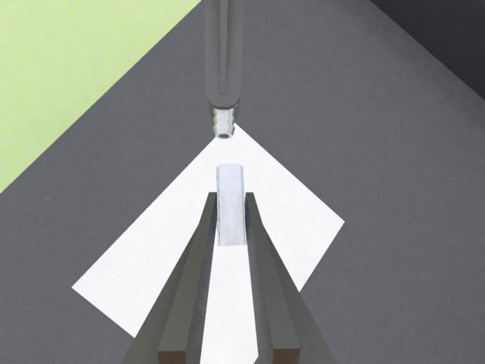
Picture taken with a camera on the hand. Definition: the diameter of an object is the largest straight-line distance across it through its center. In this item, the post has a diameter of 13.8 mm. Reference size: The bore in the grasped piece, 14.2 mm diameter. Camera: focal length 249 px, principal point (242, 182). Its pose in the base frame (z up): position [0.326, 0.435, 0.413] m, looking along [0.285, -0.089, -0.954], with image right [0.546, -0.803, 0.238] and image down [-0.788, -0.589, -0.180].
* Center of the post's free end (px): (224, 136)
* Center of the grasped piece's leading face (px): (229, 167)
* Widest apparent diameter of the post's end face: 17 px
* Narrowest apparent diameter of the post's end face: 7 px
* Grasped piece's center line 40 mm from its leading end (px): (231, 234)
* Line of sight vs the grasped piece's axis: 71.2°
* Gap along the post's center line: 19.3 mm
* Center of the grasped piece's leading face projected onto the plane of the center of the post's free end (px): (230, 137)
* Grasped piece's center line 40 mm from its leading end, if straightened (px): (229, 235)
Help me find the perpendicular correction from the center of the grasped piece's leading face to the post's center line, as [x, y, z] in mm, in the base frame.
[-2.2, 3.4, 1.2]
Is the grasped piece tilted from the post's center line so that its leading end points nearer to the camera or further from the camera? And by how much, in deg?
Further, 2.7°
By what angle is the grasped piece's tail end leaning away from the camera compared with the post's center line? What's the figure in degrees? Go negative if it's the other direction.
-2.7
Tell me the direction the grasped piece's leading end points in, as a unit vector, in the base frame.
[0.81, 0.58, -0.09]
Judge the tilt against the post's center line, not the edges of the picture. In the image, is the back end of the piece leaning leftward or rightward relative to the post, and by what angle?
Rightward, 2.2°
